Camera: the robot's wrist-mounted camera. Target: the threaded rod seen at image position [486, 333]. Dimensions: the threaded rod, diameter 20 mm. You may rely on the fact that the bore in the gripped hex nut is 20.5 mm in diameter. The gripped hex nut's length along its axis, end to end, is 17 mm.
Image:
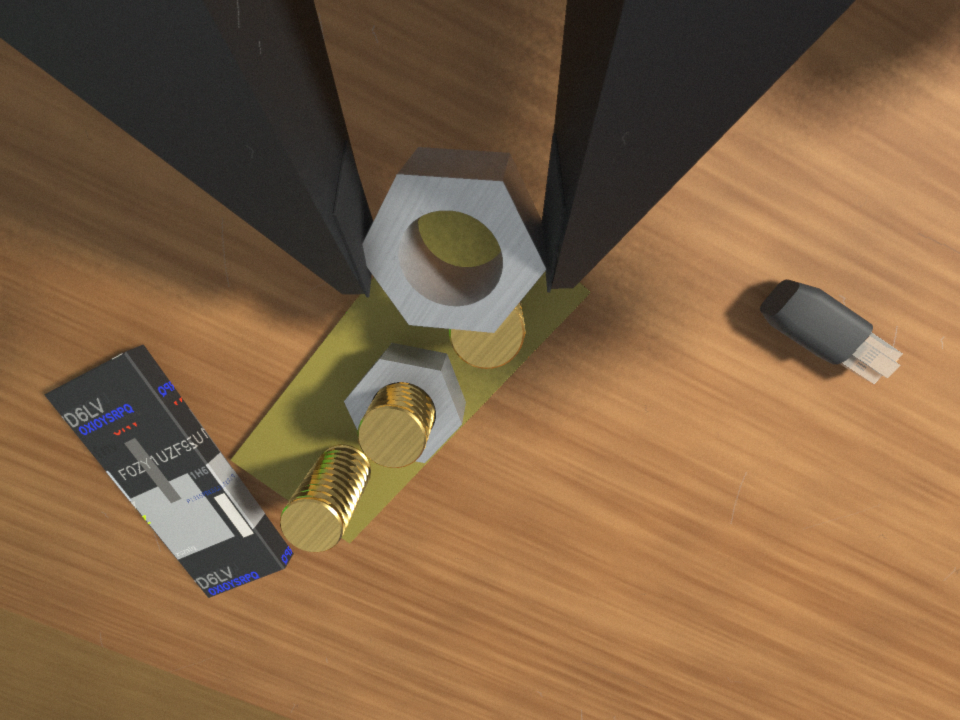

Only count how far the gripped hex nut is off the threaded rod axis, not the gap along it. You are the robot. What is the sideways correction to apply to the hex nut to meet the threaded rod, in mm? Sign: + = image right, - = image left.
+5.0 mm
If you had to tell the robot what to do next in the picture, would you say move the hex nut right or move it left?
I'd say move it right.
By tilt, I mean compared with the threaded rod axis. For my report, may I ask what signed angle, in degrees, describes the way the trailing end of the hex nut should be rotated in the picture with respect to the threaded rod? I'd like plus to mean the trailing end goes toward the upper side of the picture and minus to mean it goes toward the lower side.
+20°
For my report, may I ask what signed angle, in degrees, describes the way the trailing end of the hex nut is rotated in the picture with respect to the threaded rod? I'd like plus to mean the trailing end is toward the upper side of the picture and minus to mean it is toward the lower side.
-20°
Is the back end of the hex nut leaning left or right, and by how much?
Left, 4°
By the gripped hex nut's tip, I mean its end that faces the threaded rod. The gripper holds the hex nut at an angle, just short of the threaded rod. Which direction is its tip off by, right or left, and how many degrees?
Right, 4 degrees
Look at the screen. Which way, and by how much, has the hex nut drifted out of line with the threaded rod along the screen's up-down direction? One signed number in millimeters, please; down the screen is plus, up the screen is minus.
-26.8 mm
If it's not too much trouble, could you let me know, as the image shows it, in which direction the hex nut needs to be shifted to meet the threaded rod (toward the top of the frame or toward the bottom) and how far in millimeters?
Toward the bottom of the frame, 26.8 mm
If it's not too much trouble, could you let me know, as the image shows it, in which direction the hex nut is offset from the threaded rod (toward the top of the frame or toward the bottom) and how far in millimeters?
Toward the top of the frame, 26.8 mm
